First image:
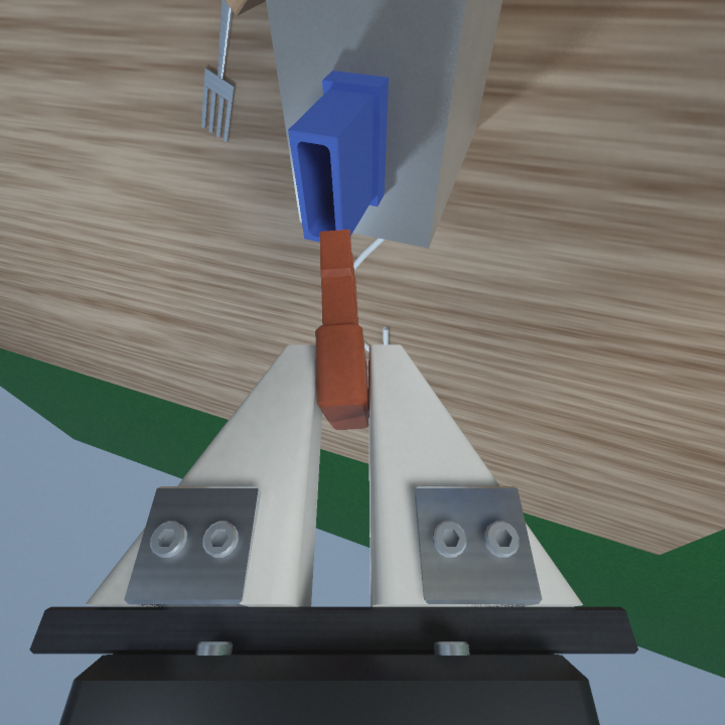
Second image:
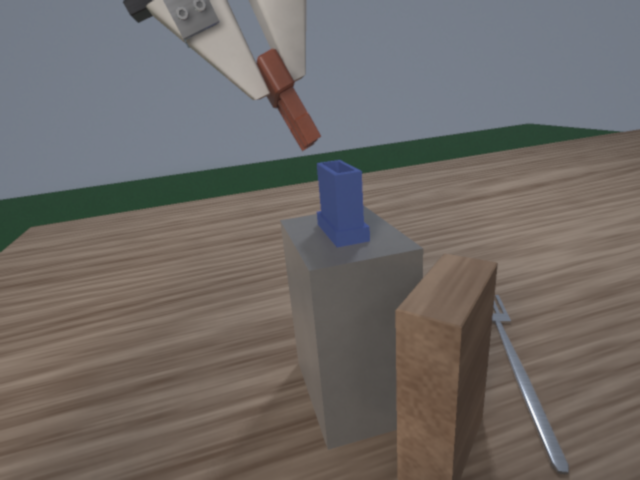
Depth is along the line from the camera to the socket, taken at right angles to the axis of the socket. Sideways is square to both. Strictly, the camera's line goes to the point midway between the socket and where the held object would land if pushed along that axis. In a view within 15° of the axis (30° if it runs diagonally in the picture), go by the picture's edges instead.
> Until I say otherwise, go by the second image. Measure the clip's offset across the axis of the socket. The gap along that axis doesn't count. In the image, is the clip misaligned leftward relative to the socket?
Yes
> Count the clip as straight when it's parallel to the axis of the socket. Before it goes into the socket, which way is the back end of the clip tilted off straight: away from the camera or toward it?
The back end is tilted 12° away from the camera.
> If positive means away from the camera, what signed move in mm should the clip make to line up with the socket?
-7 mm
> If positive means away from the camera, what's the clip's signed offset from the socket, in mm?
+7 mm
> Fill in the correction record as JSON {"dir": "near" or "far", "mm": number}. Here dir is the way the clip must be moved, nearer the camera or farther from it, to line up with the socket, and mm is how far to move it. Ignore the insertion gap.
{"dir": "near", "mm": 7}
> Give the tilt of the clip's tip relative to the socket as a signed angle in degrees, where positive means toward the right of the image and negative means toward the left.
+26°
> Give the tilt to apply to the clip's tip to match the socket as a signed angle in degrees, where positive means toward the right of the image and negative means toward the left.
-26°
